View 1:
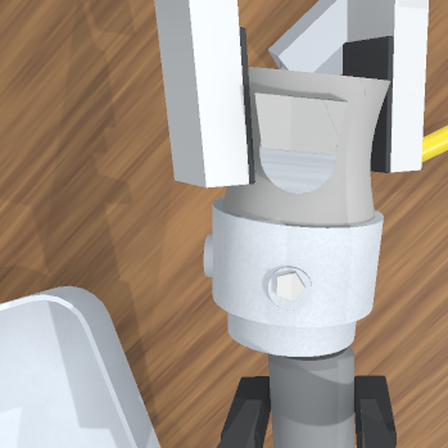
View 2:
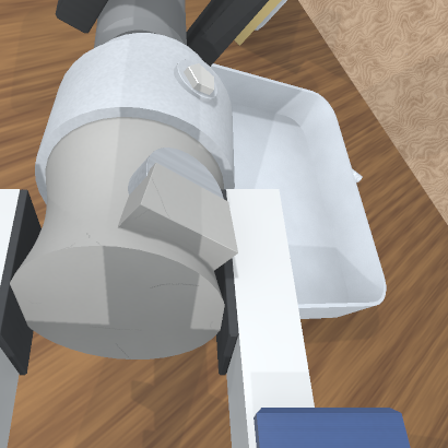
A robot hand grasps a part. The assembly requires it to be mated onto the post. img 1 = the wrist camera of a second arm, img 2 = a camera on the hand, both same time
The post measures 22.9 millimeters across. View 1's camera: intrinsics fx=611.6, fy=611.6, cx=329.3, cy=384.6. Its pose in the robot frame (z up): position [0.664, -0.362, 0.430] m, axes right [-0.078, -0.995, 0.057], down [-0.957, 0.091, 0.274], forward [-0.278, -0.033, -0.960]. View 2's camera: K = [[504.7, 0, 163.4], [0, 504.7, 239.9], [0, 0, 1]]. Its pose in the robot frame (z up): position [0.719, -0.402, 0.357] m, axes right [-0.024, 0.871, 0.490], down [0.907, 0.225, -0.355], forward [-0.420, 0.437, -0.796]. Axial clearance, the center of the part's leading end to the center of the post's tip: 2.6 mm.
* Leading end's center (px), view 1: [291, 331]
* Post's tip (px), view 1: [311, 347]
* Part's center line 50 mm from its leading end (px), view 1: [304, 132]
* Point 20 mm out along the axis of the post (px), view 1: [308, 272]
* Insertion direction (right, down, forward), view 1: [0.01, 0.91, 0.41]
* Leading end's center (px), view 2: [147, 96]
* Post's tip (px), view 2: [140, 65]
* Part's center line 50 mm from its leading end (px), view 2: [125, 255]
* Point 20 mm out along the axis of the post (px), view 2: [137, 123]
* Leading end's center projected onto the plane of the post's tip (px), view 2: [147, 89]
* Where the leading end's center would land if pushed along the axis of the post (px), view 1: [292, 340]

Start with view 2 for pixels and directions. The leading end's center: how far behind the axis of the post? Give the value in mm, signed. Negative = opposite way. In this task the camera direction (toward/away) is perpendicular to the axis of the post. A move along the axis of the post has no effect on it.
7

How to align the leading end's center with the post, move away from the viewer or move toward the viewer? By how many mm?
Toward, 7 mm

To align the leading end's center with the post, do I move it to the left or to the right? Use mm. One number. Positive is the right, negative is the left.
-2

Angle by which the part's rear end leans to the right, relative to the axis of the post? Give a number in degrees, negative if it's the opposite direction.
-4

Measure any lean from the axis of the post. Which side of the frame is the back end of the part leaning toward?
Left

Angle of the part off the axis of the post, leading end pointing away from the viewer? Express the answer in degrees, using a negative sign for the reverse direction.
5

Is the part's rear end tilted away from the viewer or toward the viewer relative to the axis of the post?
Toward

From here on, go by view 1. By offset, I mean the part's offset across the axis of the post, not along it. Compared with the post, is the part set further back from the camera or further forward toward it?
Further back
